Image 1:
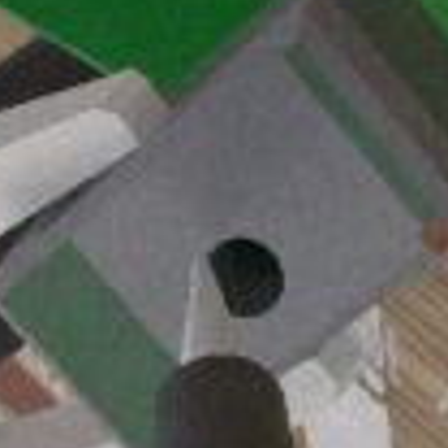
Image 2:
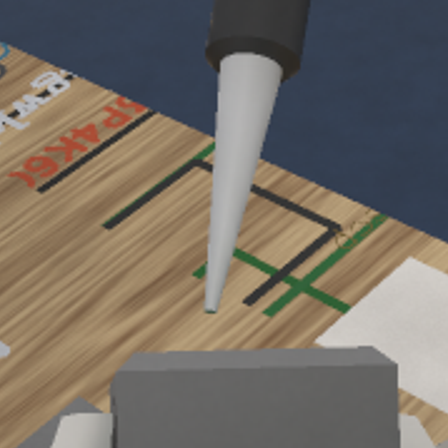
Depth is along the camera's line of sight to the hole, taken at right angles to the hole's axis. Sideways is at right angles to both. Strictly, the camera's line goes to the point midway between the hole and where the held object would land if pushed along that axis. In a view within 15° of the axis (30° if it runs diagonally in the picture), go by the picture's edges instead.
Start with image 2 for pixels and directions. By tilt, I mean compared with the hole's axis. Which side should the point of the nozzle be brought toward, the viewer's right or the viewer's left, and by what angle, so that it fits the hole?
The viewer's right, 10.6°

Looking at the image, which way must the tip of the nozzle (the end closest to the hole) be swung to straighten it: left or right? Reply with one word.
right

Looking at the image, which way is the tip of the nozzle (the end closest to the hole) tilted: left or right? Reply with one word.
left

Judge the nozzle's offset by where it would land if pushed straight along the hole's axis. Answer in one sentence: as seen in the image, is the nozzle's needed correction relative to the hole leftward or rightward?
Its needed correction is rightward.

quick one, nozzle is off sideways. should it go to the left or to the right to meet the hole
to the right

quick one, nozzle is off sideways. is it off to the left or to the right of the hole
to the left

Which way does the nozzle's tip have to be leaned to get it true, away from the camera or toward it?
Away

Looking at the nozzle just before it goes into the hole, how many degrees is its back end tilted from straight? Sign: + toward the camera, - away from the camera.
-11.3°

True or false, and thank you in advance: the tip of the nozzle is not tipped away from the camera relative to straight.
True
